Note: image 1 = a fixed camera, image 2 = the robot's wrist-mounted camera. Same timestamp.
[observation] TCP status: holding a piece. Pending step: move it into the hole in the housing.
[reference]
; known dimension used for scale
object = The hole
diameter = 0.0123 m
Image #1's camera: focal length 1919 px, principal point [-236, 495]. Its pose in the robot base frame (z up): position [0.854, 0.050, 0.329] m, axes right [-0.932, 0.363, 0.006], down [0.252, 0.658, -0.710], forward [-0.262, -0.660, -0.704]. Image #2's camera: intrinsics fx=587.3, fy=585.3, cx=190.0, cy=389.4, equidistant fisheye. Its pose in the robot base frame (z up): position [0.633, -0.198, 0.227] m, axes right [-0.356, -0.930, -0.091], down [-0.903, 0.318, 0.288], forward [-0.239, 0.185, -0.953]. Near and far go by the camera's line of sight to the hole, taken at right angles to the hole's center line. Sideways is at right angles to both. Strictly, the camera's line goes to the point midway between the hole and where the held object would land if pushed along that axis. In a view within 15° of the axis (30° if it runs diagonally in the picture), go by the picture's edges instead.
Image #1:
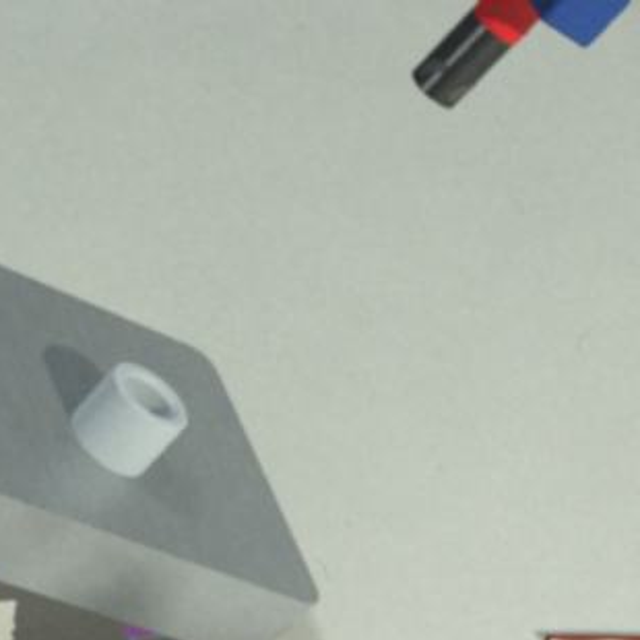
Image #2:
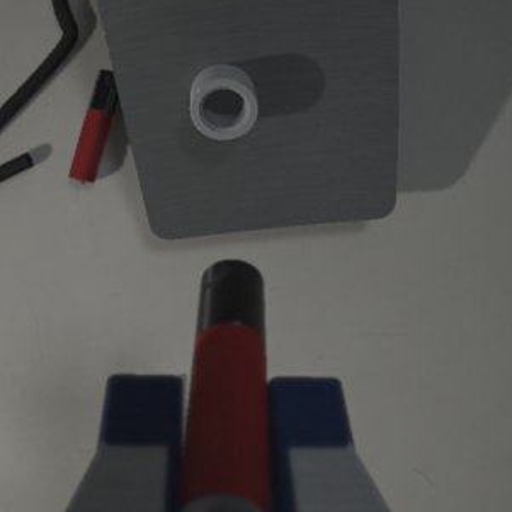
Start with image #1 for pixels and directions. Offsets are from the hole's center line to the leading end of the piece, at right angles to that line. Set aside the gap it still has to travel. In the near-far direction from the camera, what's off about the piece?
It's too near the camera.

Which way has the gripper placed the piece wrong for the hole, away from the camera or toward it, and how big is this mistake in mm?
Toward the camera, 1.4 mm.

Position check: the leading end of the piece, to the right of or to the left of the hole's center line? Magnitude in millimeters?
Right, 0.7 mm

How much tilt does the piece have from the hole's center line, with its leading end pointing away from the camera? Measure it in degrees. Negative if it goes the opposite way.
+3

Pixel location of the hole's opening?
[151, 394]

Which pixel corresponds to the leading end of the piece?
[431, 91]

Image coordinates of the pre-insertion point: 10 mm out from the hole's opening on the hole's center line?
[181, 361]

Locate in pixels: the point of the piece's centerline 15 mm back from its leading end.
[490, 29]

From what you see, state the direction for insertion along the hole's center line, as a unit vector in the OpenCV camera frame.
[-0.51, 0.66, 0.56]

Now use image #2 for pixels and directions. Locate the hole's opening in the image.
[224, 110]

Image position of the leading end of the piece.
[232, 283]

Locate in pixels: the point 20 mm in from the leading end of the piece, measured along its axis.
[229, 369]

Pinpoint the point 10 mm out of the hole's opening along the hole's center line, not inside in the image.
[225, 122]

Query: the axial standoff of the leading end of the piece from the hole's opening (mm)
84.4 mm

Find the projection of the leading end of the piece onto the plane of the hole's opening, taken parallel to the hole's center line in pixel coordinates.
[219, 109]

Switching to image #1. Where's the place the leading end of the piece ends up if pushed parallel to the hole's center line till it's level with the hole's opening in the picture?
[152, 398]
